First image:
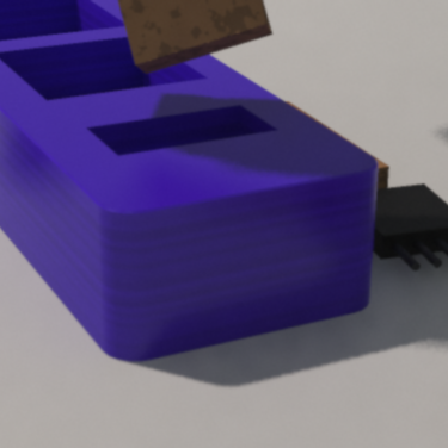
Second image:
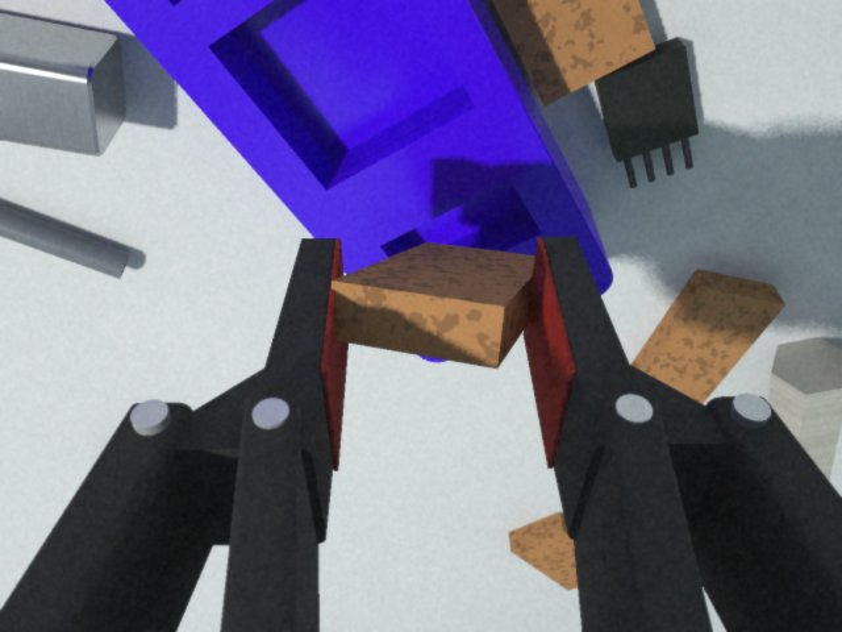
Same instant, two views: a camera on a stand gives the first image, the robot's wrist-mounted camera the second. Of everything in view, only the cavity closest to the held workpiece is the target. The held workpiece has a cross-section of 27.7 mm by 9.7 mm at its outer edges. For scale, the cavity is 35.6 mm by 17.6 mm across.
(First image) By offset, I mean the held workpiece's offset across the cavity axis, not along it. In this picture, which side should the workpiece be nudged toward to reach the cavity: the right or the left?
It should be nudged toward the left.

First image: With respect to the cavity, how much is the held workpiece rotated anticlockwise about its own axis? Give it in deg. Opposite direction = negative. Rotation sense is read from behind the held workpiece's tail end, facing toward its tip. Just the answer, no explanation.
-32

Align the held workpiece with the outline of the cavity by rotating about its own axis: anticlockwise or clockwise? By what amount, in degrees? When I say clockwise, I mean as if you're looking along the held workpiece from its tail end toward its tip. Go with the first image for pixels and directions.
anticlockwise, 32 degrees

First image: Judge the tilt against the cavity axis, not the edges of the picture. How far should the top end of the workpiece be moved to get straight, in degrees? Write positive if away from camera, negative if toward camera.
-32°

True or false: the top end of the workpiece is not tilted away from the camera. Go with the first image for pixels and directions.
False

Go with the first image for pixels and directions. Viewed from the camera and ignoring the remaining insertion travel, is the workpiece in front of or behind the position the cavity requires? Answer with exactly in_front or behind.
behind

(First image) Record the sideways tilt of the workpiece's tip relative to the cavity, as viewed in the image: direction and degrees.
Right, 15°

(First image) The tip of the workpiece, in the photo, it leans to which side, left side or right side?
right
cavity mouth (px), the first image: [182, 129]
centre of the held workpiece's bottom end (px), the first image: [205, 49]
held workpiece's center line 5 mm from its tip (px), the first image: [198, 26]
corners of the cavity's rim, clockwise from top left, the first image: [86, 127], [240, 104], [278, 130], [118, 155]
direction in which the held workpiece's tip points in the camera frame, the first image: [0.27, 0.96, -0.07]
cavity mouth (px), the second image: [460, 240]
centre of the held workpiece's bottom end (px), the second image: [484, 271]
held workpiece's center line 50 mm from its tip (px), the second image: [416, 321]
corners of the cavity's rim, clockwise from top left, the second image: [379, 246], [510, 180], [541, 233], [416, 292]
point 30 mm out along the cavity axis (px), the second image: [469, 324]
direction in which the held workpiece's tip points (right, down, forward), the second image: [0.30, -0.22, 0.93]
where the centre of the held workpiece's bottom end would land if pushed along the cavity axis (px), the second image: [478, 228]
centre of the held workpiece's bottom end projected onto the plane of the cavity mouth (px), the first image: [205, 124]
